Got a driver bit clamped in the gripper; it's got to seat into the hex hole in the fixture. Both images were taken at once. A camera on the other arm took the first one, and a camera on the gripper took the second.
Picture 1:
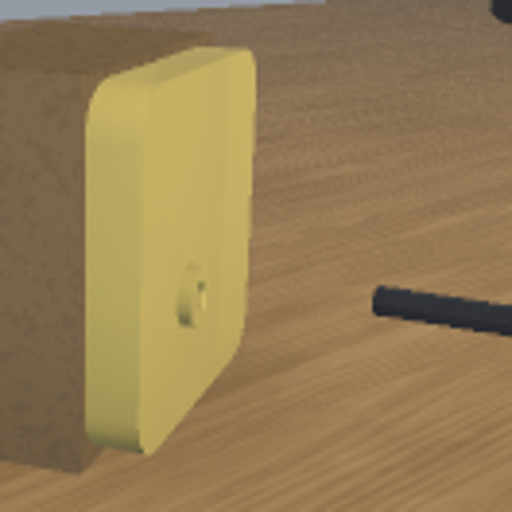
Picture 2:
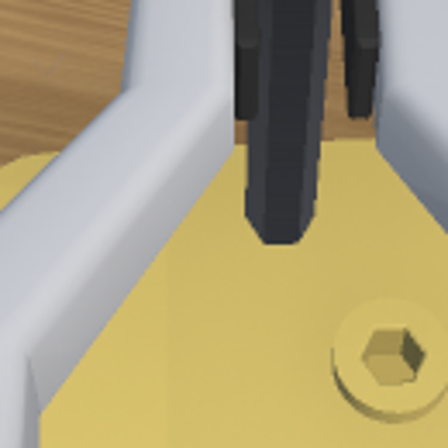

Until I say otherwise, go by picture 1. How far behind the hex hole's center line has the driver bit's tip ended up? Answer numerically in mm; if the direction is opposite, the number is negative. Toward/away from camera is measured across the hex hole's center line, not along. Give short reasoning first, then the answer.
Picture 1: tip at [374, 299], hex hole at [200, 296]
Picture 2: tip at [279, 218], hex hole at [393, 354]
Let g be the gap along the axis, d the offset away from picture 1's camera, and s the offset downward in picture 1
s ≈ -4.4 mm
In picture 1 it looks 38.4 mm out along the axis: 0.96 g + 0.28 d = 38.4
In picture 2 it looks -13.3 mm across the axis (right is positive): -1.0 d + 0.05 s = -13.3
Solving: g = 36.2 mm, d = 13.1 mm
=> 13.1
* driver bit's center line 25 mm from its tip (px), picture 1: [488, 317]
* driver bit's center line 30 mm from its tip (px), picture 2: [288, 54]
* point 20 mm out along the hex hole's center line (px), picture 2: [406, 281]
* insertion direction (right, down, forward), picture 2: [0.02, 0.61, 0.79]
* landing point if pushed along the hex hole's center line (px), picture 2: [273, 358]
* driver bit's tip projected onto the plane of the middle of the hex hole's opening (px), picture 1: [219, 279]
